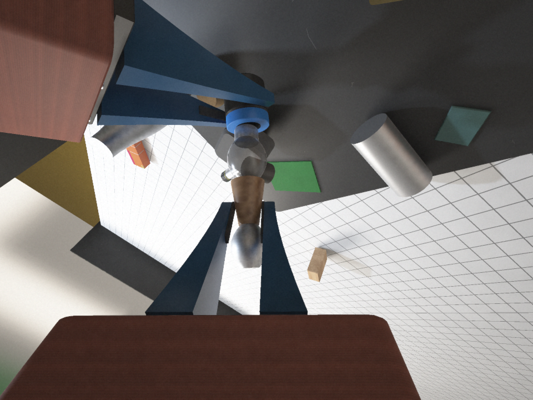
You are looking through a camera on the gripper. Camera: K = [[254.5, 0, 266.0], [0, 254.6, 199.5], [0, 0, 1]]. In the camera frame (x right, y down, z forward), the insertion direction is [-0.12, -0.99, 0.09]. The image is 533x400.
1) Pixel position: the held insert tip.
(246, 130)
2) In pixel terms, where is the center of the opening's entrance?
(248, 127)
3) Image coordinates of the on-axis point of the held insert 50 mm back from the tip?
(248, 201)
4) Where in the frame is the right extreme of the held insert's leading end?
(257, 130)
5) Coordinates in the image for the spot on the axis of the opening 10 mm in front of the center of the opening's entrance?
(250, 141)
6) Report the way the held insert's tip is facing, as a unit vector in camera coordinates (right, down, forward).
[-0.05, -0.95, 0.29]
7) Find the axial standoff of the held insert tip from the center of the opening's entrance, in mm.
1.7 mm
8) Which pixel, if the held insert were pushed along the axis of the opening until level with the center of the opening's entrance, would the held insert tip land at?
(246, 128)
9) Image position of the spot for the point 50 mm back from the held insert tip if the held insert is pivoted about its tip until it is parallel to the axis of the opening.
(254, 203)
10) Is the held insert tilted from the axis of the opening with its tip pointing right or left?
Right
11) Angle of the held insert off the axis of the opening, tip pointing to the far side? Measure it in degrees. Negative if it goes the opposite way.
12
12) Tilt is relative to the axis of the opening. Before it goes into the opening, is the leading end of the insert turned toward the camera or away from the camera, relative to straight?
away
